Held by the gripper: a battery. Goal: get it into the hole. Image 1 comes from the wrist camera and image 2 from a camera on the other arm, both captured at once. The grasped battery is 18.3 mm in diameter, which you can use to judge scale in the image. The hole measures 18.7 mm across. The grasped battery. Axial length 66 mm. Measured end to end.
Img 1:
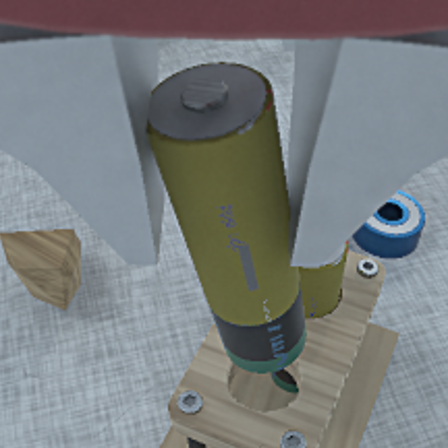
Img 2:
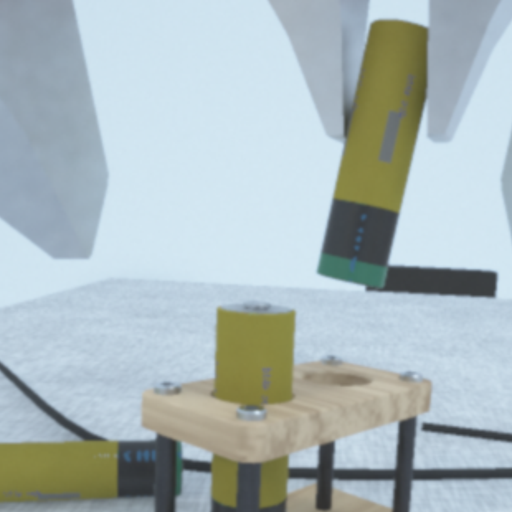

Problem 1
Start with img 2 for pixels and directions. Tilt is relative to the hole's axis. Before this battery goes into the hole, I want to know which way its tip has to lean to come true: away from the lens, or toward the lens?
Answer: Away from the lens

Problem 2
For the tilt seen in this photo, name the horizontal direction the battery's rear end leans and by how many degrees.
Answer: Right, 9°

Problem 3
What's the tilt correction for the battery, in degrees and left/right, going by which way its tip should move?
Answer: 9° right

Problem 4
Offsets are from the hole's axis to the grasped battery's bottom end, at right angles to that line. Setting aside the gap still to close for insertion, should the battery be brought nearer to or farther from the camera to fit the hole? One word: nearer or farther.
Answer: nearer

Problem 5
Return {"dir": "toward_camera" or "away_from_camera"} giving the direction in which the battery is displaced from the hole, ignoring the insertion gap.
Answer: {"dir": "away_from_camera"}

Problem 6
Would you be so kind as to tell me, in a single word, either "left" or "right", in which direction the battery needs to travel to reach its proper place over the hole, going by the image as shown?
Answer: left

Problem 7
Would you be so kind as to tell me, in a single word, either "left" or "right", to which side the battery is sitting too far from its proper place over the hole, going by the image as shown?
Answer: right
